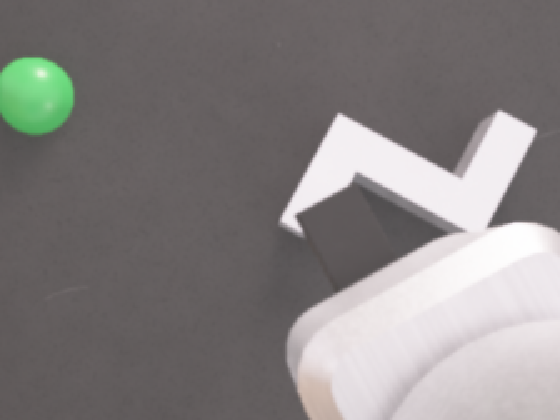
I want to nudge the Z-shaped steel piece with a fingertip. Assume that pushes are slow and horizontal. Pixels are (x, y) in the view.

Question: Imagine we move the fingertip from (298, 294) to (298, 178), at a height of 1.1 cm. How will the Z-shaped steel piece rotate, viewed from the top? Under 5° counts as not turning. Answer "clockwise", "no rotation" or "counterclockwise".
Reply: clockwise
